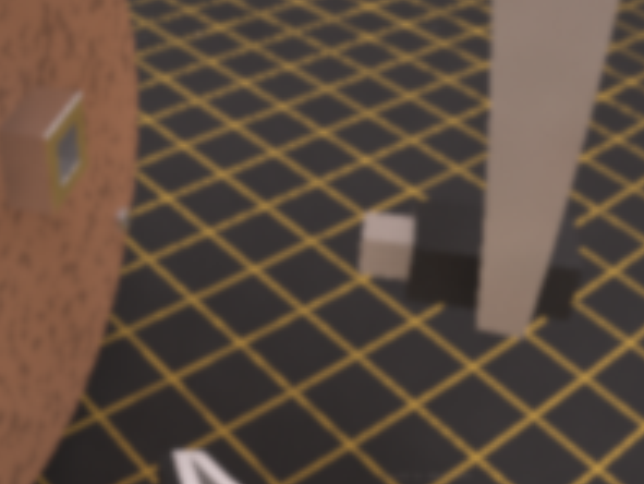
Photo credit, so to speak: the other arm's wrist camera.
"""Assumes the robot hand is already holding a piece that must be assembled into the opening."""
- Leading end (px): [362, 242]
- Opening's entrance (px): [68, 152]
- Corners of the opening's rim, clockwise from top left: [75, 120], [79, 160], [61, 185], [56, 145]
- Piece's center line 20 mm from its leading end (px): [482, 257]
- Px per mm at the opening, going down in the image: 5.8
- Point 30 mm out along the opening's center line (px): [239, 179]

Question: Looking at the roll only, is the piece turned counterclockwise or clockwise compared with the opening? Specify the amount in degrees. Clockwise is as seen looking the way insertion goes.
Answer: Hard to tell from this view: somewhere between 20 deg clockwise and 15 deg counterclockwise. I'd look again from closer, or from another side.

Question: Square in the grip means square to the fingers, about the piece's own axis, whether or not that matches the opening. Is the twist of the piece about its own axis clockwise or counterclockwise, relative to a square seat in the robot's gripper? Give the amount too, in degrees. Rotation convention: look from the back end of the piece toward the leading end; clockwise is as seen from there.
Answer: Can't tell exactly from this view: probably between 27 deg clockwise and 8 deg counterclockwise. A closer look or another angle would help.

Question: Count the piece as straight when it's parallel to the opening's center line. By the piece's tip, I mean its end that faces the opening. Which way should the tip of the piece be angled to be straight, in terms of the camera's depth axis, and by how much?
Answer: Away from the camera, 5°

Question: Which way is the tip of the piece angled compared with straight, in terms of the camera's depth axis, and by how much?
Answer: Toward the camera, 5°

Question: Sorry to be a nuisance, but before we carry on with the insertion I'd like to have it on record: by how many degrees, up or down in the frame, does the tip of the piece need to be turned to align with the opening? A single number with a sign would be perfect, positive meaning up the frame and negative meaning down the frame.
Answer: +3°

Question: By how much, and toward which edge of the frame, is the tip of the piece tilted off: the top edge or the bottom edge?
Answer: 3° toward the bottom edge

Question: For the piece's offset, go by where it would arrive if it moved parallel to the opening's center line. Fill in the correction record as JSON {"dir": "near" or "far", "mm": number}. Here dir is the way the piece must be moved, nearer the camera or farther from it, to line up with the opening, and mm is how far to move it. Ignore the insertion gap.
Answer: {"dir": "near", "mm": 4.5}

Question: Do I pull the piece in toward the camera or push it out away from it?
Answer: Pull it in toward the camera, 4.5 mm.
